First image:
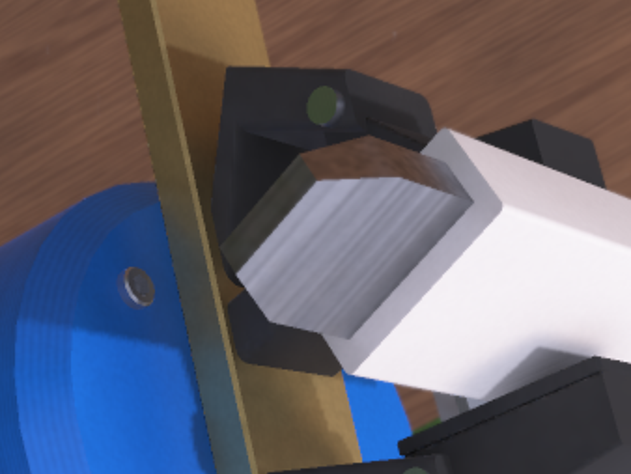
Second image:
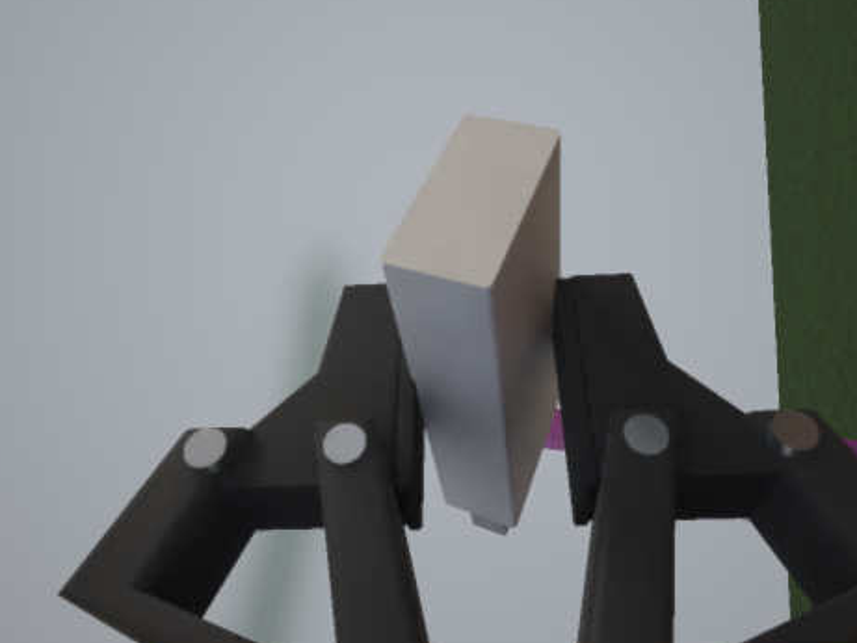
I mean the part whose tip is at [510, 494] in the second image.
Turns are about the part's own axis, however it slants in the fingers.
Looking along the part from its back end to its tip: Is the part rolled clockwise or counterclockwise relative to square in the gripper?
Clockwise
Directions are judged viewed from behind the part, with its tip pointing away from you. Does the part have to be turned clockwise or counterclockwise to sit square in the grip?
Counterclockwise
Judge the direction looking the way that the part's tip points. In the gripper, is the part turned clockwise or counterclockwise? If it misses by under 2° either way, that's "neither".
Clockwise
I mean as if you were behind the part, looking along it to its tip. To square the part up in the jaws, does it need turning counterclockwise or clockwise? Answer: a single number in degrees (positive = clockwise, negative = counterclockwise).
-22.1
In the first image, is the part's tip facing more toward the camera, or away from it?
Toward
